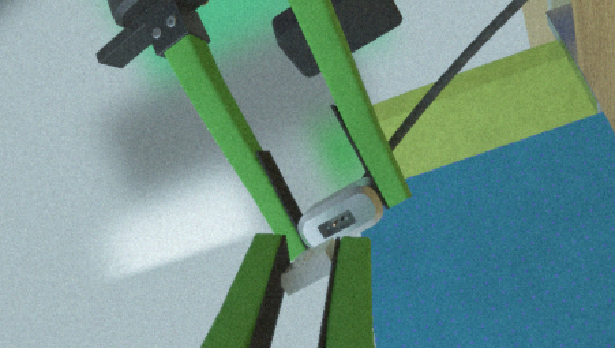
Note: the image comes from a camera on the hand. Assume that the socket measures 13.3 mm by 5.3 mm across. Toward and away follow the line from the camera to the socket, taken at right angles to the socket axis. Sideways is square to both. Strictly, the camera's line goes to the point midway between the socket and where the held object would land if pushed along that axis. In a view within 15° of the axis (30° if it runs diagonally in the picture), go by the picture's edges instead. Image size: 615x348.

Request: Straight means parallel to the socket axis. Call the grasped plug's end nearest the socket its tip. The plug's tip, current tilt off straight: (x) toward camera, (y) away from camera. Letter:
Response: y
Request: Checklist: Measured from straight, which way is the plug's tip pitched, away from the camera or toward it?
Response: The tip is pitched 5° away from the camera.
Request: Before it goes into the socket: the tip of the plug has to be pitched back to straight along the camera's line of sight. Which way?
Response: Toward the lens
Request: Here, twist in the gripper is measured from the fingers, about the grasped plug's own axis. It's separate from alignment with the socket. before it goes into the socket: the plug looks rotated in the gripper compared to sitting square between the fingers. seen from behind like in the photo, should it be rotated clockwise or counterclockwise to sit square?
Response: clockwise
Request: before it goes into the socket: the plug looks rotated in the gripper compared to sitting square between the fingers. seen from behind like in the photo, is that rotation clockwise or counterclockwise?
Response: counterclockwise
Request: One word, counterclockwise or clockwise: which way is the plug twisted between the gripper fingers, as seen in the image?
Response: counterclockwise
